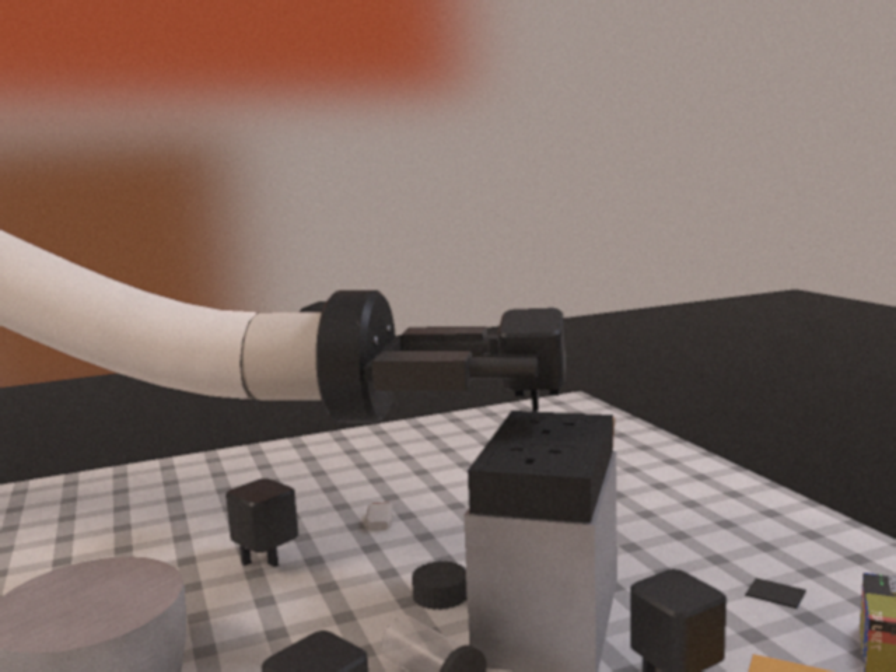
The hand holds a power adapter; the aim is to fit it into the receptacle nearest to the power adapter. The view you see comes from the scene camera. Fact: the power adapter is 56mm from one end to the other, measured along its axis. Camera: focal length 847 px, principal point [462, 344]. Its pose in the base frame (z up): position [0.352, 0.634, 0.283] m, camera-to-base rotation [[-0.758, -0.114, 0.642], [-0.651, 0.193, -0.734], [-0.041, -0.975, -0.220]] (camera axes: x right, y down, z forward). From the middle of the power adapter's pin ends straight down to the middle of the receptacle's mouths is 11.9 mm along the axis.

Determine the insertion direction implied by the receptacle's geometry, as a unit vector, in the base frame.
[0.00, 0.00, -1.00]

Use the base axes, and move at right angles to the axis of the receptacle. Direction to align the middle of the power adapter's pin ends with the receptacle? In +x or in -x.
-x

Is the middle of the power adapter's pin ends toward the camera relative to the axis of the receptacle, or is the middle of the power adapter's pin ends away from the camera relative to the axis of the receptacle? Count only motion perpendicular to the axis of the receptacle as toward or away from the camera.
away

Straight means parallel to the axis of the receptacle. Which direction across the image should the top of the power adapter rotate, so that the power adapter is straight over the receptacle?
Right

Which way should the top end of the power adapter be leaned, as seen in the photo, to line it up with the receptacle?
Right

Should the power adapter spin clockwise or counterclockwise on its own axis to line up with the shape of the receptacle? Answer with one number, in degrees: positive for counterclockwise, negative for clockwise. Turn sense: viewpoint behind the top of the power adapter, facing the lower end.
-7

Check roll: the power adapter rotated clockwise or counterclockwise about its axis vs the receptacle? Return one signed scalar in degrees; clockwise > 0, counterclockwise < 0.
-7

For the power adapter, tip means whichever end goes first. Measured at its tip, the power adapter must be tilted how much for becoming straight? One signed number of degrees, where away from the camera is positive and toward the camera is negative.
-12°

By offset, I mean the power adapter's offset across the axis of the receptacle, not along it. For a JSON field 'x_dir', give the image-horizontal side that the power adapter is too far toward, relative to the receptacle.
left

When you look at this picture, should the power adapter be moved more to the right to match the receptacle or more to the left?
right

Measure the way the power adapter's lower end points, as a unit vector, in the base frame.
[0.09, -0.19, -0.98]

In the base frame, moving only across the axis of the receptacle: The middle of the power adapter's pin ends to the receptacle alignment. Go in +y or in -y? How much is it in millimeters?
+y, 8 mm
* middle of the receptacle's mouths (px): [548, 427]
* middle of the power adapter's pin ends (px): [536, 402]
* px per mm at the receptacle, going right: 1.6
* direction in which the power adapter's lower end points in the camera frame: [0.10, 0.91, 0.41]
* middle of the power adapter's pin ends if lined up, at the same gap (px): [547, 409]
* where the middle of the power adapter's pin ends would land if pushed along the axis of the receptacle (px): [536, 420]
